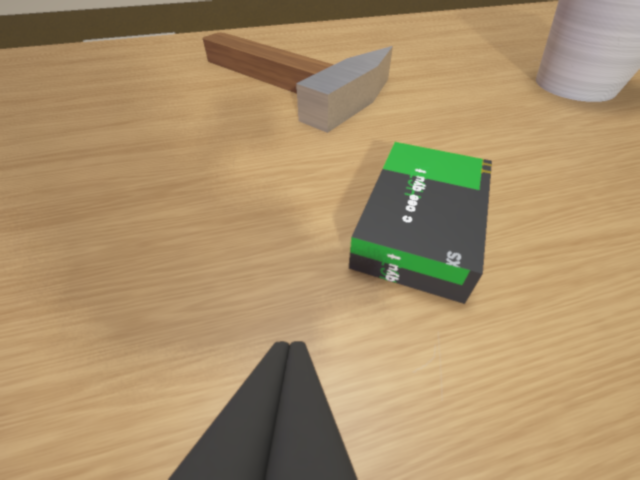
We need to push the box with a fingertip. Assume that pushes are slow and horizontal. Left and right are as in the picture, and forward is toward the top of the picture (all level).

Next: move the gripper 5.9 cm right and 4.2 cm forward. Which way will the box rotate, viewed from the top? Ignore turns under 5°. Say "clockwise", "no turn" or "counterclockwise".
counterclockwise

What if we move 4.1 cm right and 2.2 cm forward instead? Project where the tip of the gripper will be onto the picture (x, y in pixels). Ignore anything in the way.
(401, 294)
